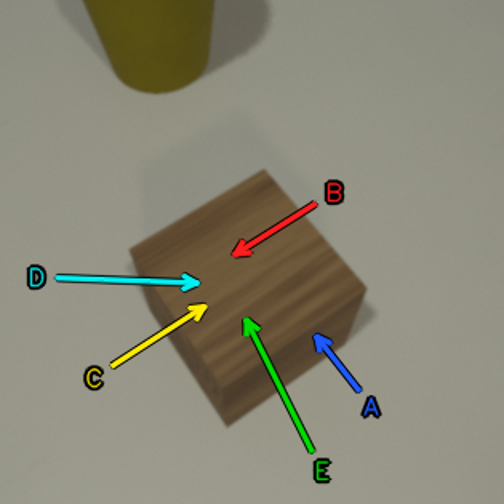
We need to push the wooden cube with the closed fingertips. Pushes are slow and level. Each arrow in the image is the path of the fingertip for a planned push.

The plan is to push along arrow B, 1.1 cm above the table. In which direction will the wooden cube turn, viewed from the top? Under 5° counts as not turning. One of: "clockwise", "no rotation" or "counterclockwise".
counterclockwise
